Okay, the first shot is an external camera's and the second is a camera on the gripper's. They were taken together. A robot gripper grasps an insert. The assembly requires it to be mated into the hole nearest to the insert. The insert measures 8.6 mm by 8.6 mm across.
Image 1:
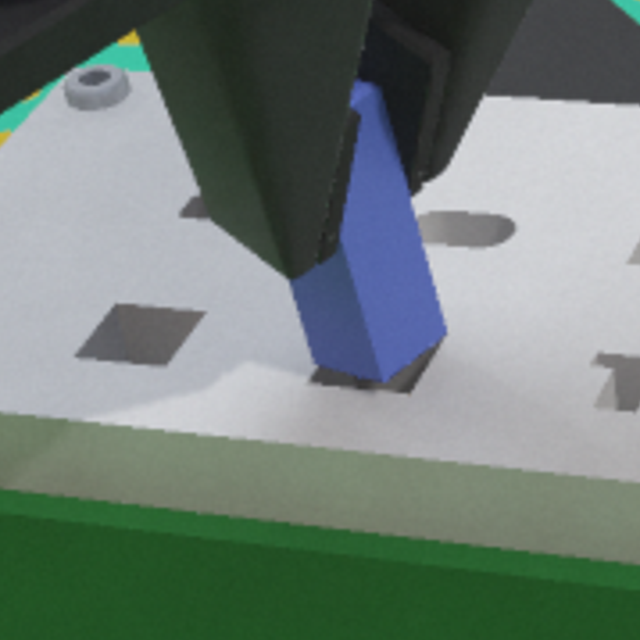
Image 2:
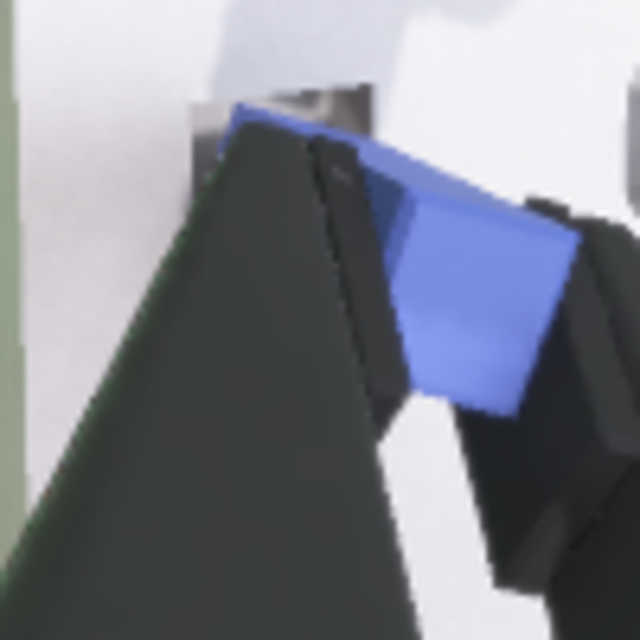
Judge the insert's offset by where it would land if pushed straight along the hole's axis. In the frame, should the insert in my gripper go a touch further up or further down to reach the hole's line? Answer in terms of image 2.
up
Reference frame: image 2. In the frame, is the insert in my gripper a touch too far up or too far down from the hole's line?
down
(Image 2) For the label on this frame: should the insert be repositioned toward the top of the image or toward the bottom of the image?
Top
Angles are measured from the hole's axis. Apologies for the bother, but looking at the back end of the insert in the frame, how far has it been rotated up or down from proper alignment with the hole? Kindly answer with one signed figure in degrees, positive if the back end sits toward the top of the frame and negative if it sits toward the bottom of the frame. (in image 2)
+7°
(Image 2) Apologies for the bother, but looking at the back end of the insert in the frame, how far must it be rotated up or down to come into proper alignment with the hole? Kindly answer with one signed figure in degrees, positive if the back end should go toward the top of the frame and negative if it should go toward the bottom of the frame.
-7°
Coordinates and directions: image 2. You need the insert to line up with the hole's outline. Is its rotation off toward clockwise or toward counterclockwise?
It's off toward clockwise.
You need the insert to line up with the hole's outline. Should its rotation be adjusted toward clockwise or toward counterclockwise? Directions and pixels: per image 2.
It should be adjusted toward counterclockwise.
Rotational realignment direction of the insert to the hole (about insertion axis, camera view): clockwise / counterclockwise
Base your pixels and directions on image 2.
counterclockwise
